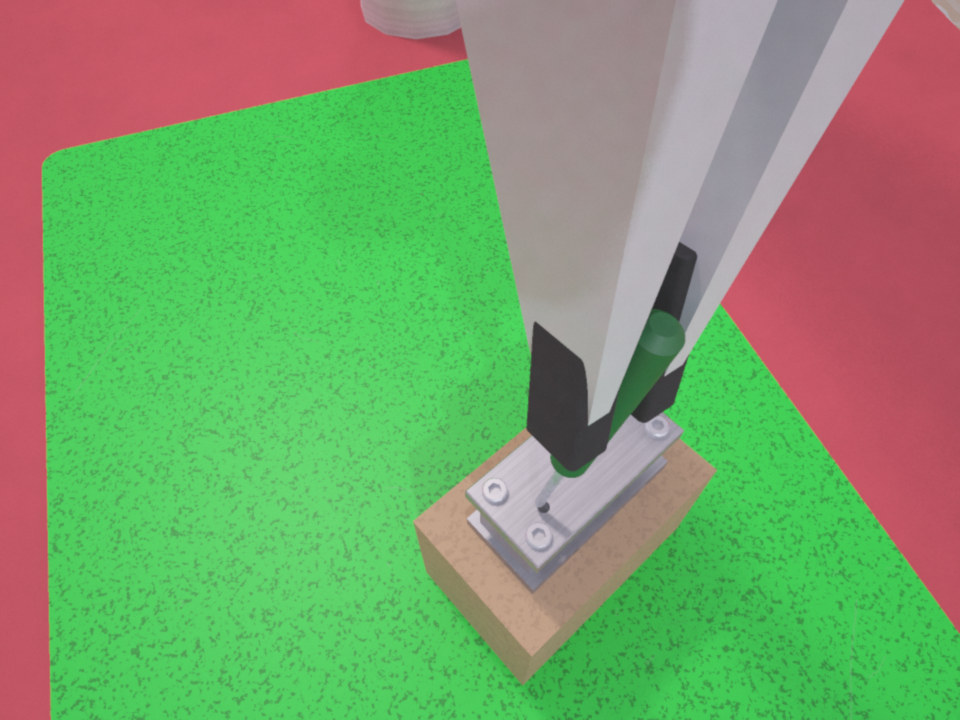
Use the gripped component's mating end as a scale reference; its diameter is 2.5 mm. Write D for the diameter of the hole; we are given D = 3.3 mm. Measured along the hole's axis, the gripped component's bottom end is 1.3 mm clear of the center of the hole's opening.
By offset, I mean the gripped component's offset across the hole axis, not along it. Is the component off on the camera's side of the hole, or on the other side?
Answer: the camera's side
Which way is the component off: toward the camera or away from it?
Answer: Toward the camera, 0.8 mm.
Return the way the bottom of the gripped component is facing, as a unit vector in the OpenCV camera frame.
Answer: [-0.16, 0.51, 0.85]
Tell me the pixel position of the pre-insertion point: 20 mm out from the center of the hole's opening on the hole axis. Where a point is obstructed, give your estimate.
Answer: (549, 475)
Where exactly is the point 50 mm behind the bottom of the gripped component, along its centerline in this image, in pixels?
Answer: (596, 421)
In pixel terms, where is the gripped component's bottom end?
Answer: (536, 506)
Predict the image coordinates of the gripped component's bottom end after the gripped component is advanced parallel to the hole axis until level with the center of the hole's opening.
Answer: (536, 508)
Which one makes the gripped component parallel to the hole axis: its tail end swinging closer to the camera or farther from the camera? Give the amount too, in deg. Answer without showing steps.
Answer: 0 degrees
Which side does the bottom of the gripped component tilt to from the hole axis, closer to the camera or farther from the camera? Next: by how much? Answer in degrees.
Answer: 0 degrees
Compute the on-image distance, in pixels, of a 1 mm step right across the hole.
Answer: 3.9
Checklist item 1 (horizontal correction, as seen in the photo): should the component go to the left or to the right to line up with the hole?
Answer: Right
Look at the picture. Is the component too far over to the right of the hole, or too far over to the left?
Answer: left
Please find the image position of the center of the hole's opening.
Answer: (543, 507)
